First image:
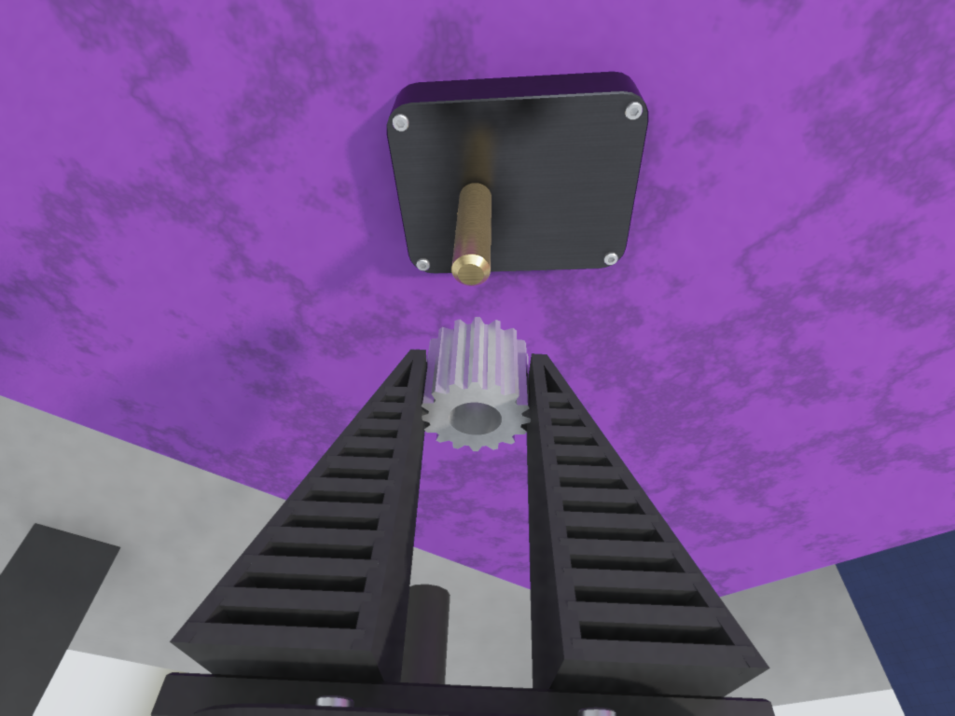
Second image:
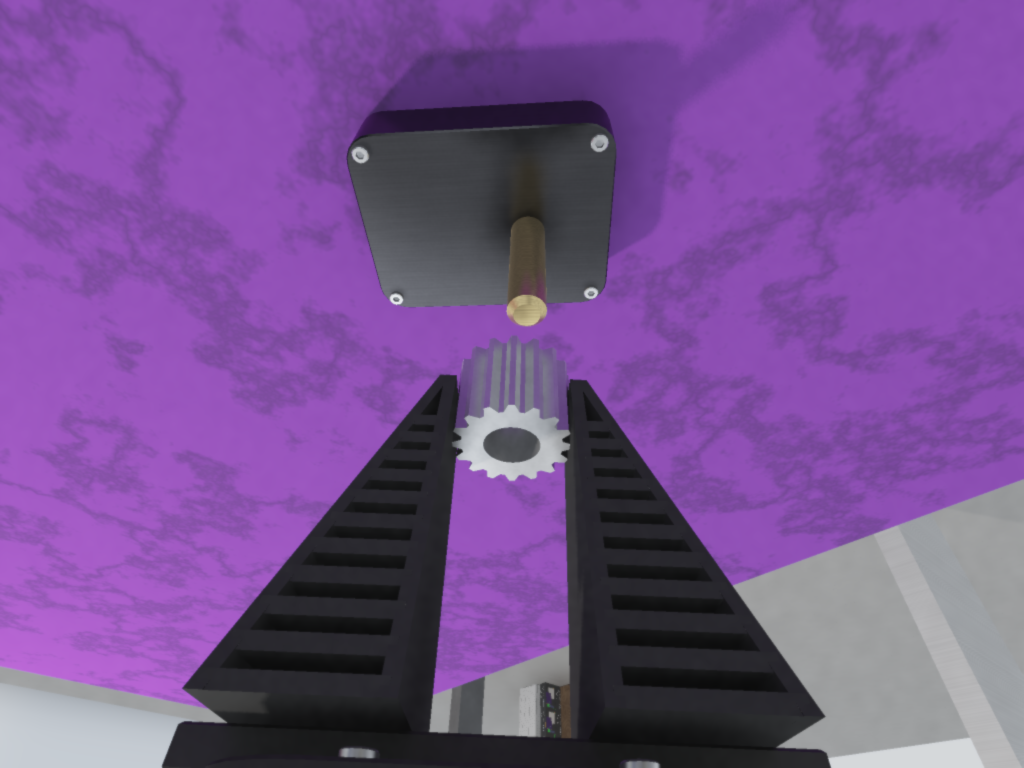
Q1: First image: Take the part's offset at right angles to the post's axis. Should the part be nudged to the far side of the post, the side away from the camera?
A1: No
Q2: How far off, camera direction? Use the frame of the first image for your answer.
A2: 4 mm too far from the camera.
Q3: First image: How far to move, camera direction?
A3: 4 mm toward the camera.
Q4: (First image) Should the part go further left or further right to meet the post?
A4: left
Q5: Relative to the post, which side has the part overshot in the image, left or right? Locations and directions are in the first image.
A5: Right
